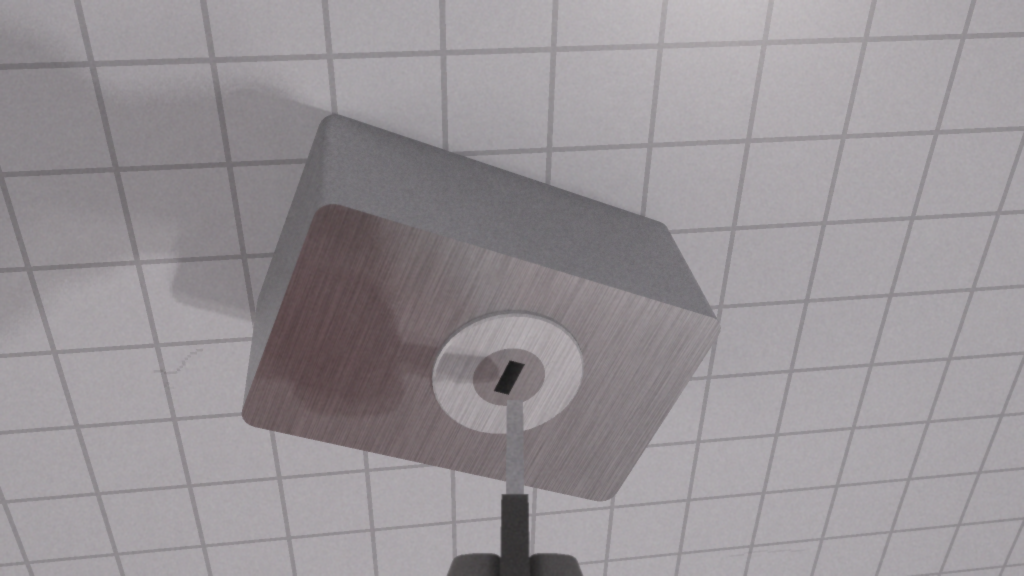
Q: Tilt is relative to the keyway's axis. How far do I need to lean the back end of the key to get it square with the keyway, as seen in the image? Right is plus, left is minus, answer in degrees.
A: 8°
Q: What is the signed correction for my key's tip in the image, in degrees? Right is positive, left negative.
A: -8°
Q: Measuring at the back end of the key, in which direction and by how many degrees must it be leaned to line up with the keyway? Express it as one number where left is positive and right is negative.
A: -8°
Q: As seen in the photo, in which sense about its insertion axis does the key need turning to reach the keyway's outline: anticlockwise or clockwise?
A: clockwise
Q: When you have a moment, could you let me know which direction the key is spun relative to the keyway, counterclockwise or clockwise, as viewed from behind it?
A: Counterclockwise
